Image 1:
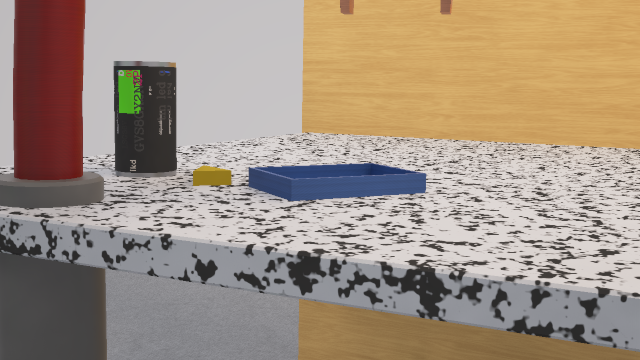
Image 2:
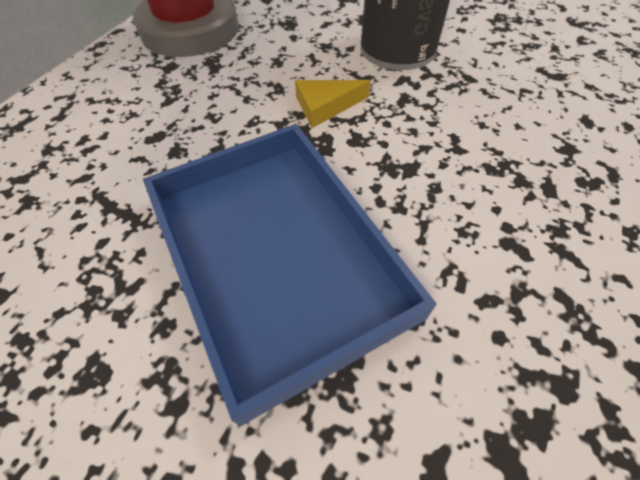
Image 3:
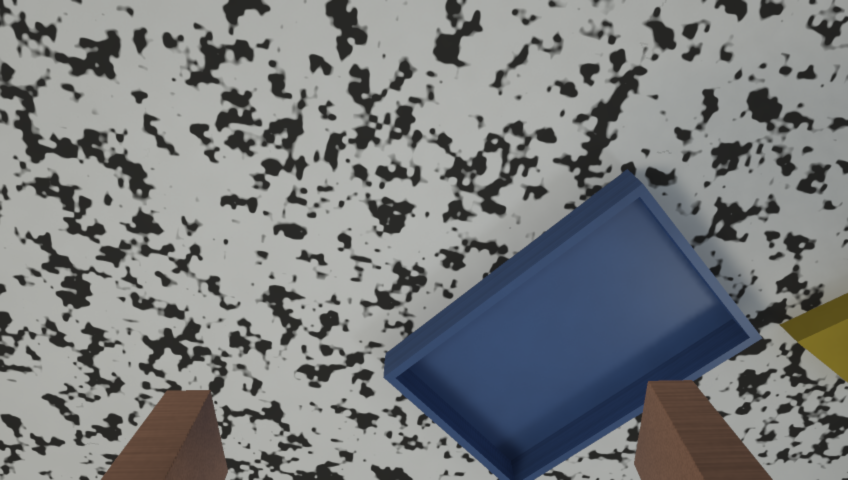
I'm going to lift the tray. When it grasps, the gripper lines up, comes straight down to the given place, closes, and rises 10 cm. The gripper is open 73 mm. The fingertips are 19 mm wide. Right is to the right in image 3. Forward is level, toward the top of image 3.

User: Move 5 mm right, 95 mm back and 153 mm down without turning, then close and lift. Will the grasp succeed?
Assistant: Yes

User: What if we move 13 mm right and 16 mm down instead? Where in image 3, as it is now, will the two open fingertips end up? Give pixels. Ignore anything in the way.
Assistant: (312, 374) and (678, 366)
